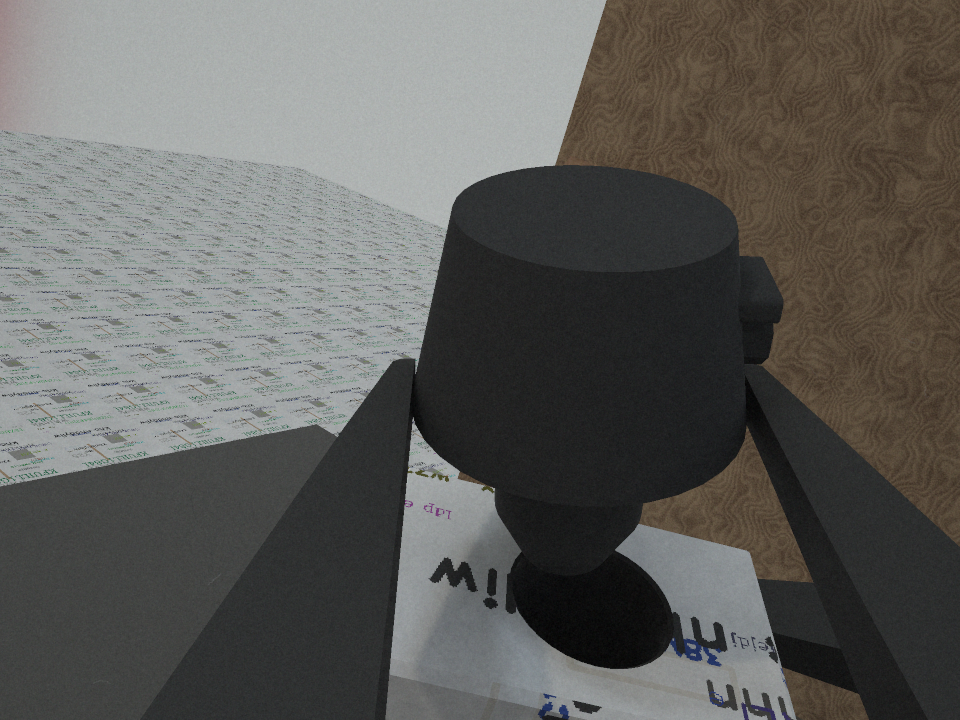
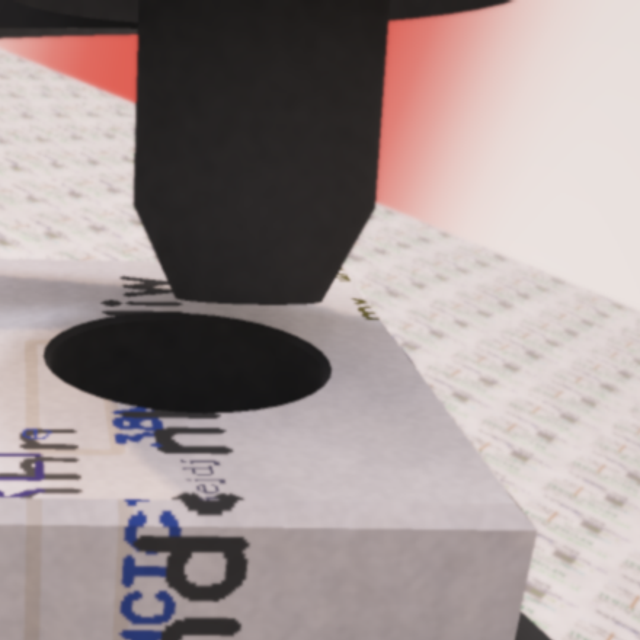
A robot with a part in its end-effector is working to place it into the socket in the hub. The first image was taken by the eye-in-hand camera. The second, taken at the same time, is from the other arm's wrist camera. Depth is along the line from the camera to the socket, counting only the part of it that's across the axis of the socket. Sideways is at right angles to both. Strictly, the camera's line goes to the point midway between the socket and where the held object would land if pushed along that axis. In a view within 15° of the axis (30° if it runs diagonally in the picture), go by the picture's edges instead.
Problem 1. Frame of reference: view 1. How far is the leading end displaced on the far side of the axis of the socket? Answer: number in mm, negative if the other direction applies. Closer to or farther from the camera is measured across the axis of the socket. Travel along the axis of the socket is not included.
+3.7
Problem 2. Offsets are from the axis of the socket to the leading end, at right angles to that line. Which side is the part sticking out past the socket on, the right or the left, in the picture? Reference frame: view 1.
left
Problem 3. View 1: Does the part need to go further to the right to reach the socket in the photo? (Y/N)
Y
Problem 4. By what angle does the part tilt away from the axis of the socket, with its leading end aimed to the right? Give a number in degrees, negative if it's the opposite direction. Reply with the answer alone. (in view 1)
+13
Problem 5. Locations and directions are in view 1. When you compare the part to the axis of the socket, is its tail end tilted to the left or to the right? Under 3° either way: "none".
Left
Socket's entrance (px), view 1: (591, 598)
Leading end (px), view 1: (564, 544)
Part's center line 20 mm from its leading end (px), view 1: (574, 424)
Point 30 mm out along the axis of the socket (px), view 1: (672, 421)
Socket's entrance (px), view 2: (186, 358)
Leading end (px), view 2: (248, 299)
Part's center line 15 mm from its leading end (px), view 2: (257, 109)
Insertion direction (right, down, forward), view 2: [-0.02, 0.89, 0.46]
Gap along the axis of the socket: 3.4 mm
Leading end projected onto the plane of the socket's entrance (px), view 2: (244, 338)
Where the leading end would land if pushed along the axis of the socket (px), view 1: (556, 562)
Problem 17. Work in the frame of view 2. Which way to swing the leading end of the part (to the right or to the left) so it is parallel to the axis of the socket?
Left
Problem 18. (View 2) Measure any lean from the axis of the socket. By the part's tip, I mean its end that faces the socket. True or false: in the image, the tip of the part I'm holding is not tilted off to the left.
True
